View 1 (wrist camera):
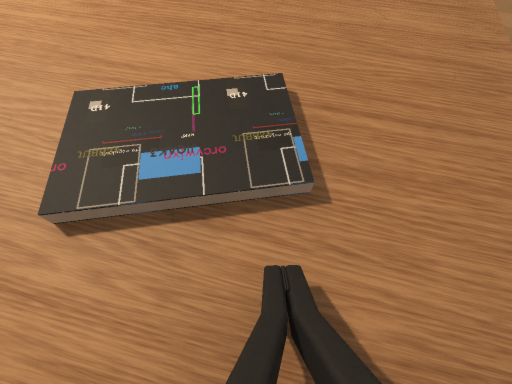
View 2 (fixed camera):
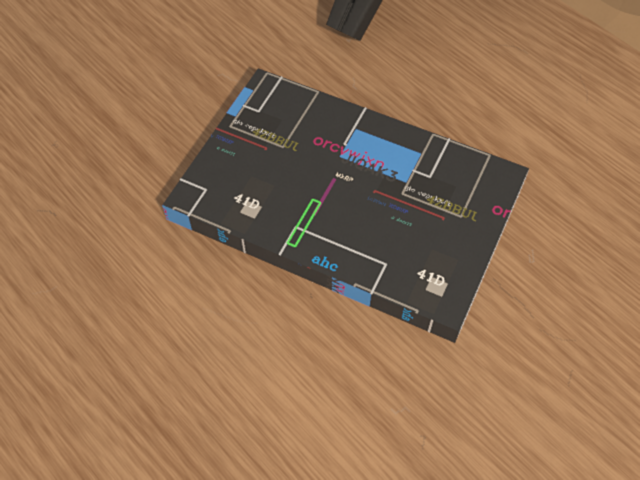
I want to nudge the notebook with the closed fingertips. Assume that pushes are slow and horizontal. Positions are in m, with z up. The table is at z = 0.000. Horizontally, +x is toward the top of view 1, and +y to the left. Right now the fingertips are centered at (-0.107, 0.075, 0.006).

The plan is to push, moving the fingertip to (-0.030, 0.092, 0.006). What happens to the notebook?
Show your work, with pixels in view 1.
The push goes from (282, 278) to (246, 137).
In view 1, it goes mostly up.
The center of mass is at (183, 138).
The push's line passes right of the center of mass.
Pushing up, right of the center of mass, turns it counterclockwise.
Answer: It slides, and turns counterclockwise by about 20° (seen from above).
